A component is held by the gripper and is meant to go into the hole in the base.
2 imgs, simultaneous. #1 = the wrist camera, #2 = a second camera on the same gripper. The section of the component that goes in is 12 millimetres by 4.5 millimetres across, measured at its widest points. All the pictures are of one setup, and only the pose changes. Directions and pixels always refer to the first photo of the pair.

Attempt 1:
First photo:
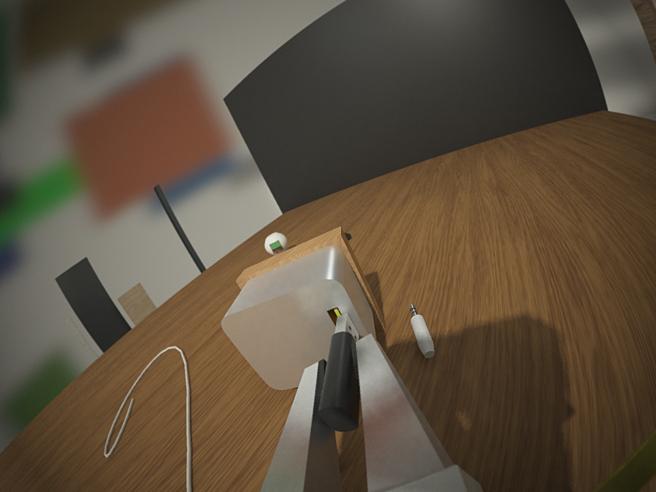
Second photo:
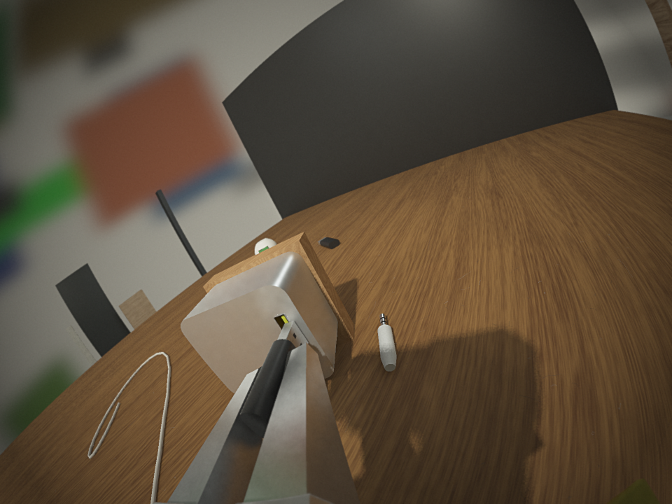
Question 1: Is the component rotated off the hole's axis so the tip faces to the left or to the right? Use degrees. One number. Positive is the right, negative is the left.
3.4
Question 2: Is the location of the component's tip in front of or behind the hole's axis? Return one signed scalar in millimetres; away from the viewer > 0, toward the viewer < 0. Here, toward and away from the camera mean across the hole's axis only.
2
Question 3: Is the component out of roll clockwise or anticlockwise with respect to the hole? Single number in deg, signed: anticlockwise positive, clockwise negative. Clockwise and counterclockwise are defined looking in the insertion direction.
0.8
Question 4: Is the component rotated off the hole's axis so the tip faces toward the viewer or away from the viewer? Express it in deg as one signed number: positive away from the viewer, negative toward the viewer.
-1.5
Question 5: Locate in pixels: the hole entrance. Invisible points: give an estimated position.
(338,320)
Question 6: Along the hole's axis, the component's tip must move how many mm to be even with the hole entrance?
0 mm

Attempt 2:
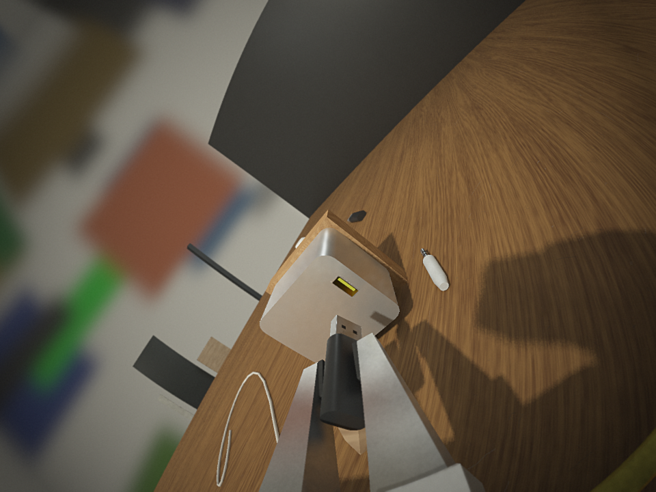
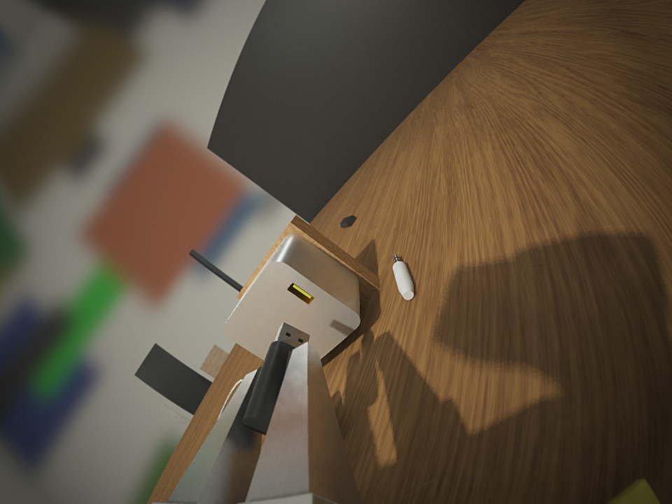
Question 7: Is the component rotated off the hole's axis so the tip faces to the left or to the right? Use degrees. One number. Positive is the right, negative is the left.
0.0
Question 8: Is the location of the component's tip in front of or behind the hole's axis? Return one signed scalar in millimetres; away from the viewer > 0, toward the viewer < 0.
5
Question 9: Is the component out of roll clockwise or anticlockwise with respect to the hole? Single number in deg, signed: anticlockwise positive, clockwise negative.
7.9
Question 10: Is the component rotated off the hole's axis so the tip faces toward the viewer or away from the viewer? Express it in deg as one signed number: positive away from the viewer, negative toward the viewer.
0.0
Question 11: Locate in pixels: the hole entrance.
(345,286)
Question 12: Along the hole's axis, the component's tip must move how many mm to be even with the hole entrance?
20 mm

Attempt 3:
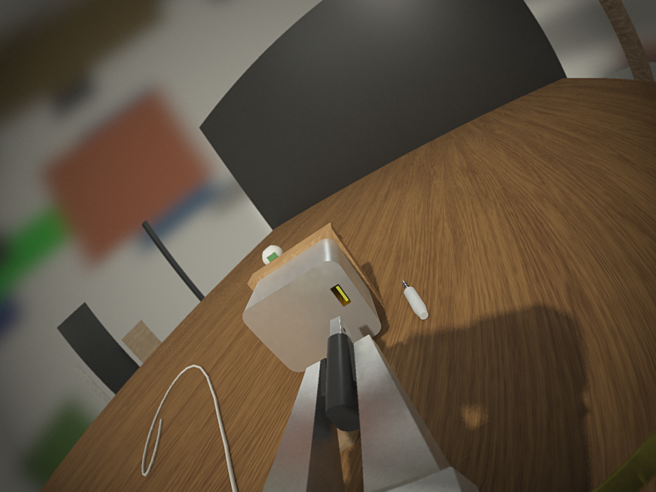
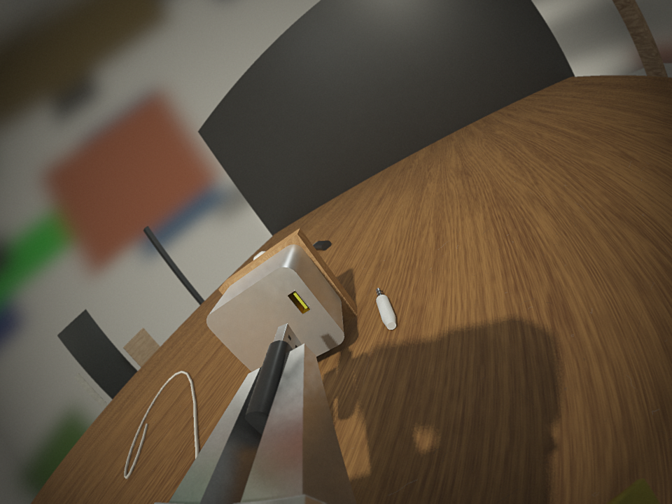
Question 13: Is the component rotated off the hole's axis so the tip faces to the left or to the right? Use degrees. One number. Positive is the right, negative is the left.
2.0
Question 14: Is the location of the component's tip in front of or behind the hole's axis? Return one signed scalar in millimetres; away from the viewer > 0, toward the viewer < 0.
2
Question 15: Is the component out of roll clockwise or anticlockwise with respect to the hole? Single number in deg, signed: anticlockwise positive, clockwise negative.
-7.1
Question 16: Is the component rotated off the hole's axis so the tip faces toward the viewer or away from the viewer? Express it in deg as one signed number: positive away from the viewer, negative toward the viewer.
-0.2
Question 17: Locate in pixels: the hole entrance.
(341,295)
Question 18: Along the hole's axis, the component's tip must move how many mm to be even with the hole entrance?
24 mm

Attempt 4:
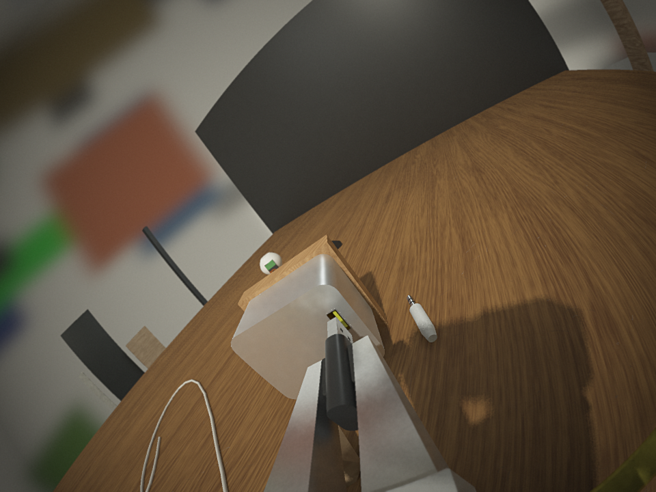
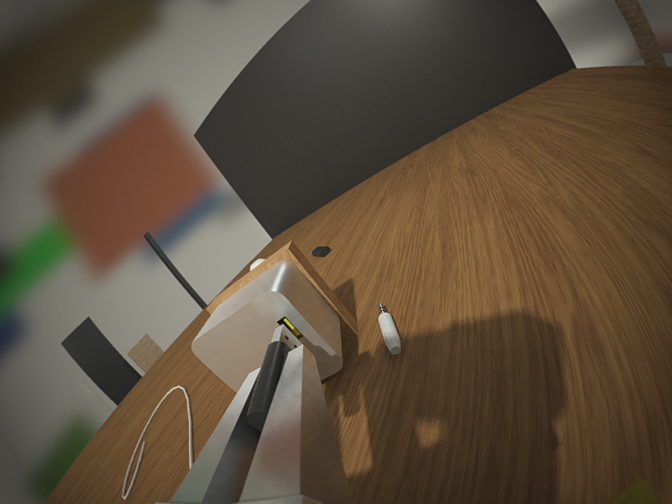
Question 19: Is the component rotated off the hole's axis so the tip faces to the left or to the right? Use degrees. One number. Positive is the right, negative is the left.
0.0
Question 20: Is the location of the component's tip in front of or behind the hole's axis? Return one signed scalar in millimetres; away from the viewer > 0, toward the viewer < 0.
0
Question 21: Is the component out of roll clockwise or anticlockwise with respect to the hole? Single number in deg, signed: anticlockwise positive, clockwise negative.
0.0
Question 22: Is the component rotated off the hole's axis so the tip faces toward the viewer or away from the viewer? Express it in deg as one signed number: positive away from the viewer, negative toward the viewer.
0.0
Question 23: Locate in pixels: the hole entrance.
(338,321)
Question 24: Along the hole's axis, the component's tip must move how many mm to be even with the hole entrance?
5 mm
